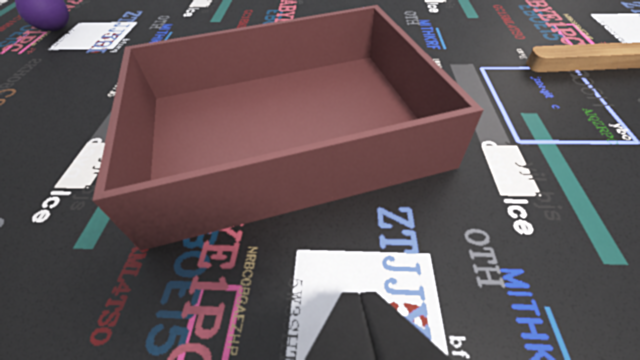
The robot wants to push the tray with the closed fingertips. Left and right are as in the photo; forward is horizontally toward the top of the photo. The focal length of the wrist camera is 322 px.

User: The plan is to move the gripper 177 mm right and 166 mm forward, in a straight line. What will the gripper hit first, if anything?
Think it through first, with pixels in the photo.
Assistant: Path of the gripper's tip: [359, 301] to [598, 55]
Height above the table: 27 mm to 27 mm
Nothing is in the way.
Answer: Nothing

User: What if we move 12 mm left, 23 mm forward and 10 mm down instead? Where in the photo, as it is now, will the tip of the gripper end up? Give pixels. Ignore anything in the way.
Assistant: [325, 257]

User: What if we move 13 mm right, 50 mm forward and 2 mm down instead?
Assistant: [377, 196]

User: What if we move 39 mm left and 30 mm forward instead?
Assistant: [264, 233]
